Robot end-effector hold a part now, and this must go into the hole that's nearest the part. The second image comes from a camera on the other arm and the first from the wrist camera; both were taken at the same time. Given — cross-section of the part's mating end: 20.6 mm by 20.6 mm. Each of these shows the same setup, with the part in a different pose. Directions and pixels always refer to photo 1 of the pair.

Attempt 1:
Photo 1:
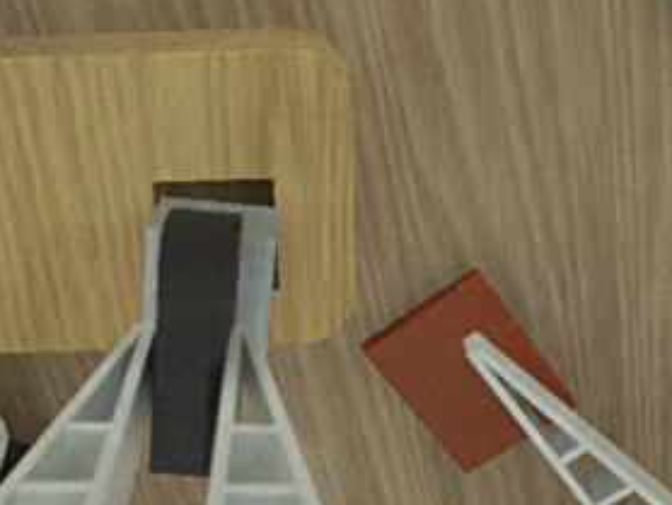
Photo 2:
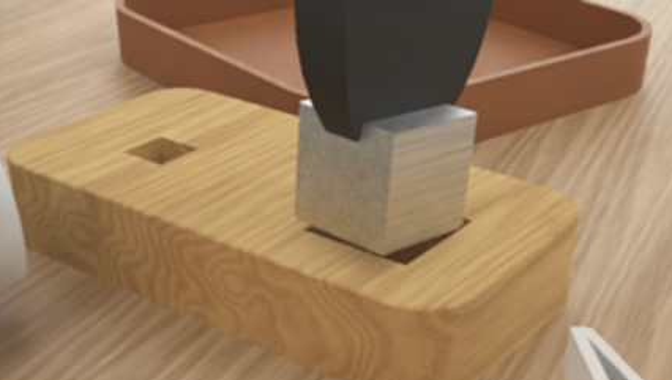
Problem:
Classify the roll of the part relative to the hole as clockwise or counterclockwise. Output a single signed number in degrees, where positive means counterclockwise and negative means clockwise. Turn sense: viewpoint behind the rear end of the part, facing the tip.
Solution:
-7.4
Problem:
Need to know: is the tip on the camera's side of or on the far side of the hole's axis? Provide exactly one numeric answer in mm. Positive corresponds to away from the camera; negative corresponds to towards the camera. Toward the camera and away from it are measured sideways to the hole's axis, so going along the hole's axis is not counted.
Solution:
+3.2
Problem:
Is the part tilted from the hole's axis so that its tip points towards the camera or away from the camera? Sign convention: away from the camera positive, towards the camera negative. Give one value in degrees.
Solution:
+5.4

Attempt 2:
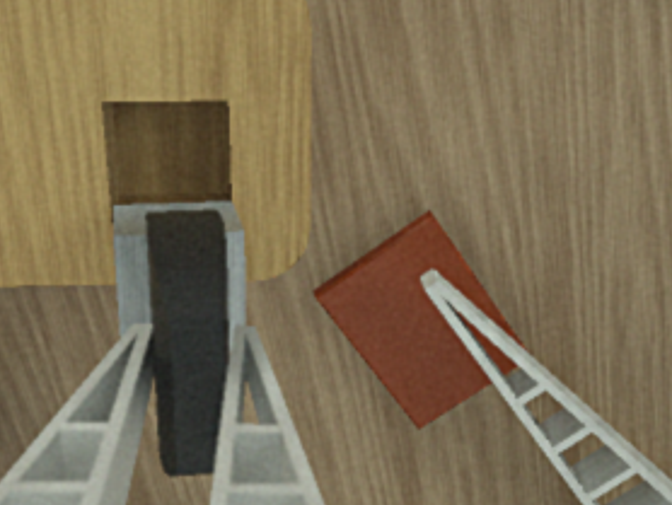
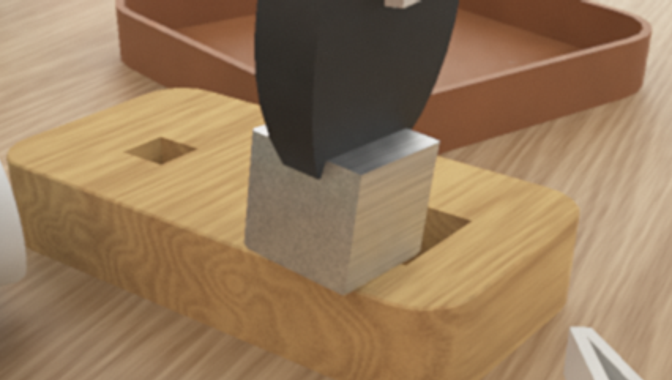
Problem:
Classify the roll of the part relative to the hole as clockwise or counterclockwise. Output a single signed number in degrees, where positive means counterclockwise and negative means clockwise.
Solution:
-0.7
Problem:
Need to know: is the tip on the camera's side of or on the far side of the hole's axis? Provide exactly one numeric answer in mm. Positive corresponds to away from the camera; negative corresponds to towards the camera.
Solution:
+16.6
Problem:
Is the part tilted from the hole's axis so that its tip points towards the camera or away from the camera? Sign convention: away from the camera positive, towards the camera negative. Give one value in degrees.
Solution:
+4.1

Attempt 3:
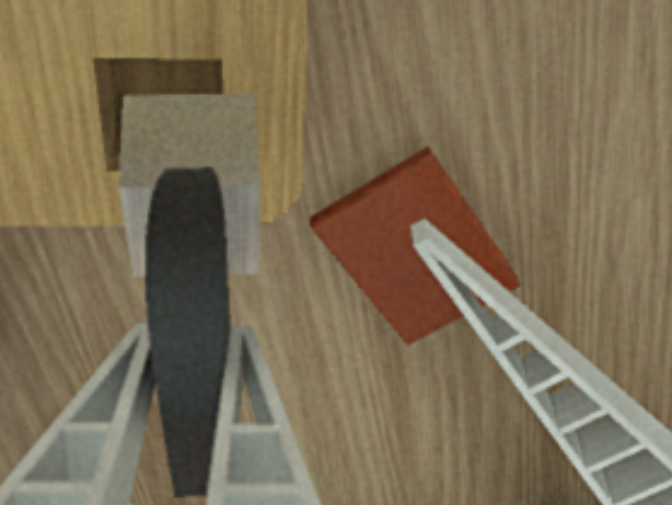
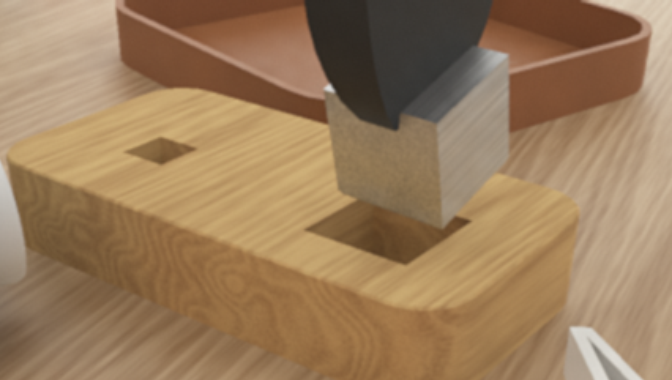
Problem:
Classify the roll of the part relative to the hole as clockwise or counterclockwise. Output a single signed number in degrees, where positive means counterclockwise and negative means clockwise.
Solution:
0.0
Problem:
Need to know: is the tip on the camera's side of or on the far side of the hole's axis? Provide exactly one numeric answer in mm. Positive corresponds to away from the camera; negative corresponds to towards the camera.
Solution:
-2.1
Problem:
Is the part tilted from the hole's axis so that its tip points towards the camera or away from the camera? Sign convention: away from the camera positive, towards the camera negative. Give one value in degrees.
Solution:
-14.4

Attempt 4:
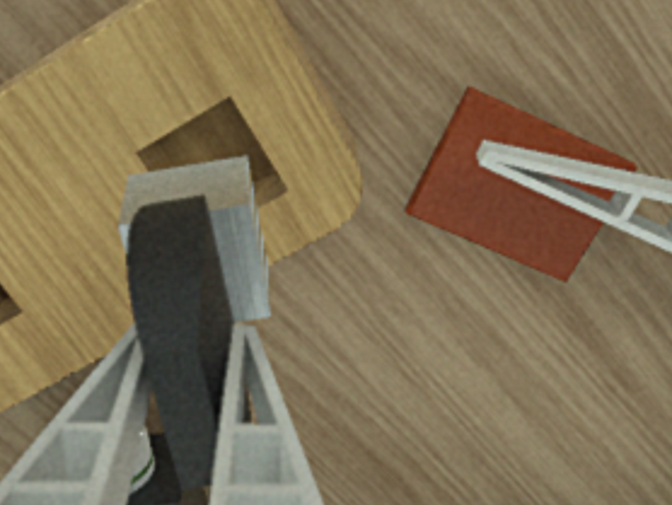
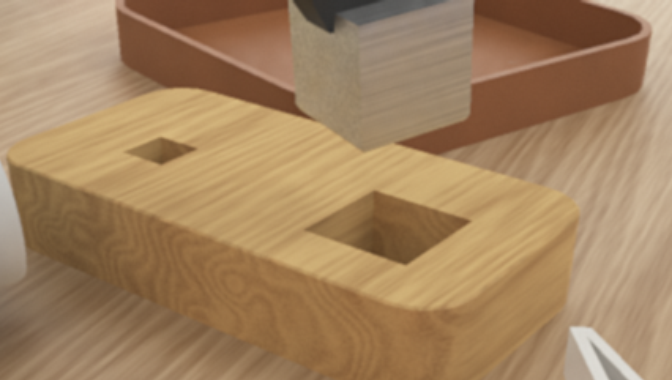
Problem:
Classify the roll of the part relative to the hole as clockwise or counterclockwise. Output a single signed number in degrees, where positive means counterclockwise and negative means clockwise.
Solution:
-21.5
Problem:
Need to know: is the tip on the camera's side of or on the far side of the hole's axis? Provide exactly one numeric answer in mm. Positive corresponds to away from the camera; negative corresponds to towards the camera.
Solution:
+1.9
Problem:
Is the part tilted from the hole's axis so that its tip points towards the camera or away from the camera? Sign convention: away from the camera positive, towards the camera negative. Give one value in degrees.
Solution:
-4.0
